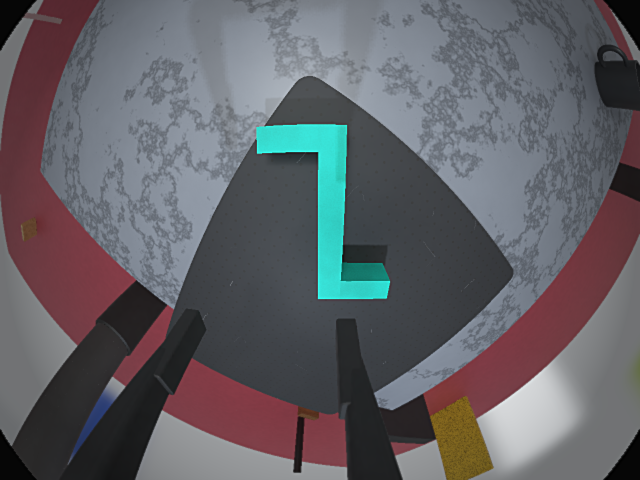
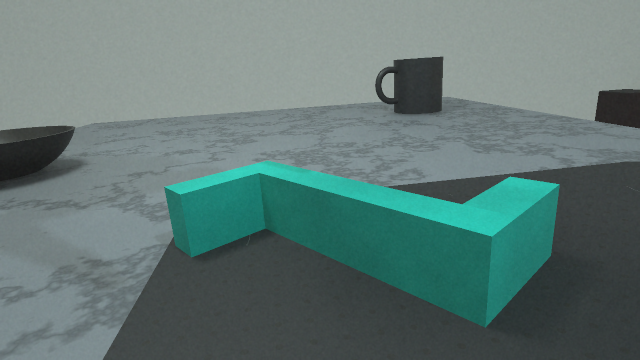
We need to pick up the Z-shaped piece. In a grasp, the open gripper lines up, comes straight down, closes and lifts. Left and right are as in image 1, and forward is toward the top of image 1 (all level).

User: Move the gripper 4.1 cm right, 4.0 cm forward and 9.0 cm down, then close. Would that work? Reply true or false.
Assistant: true

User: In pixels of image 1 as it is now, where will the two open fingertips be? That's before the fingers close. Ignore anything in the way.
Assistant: [298, 195] and [386, 196]

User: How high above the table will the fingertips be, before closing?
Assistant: 2.1 cm
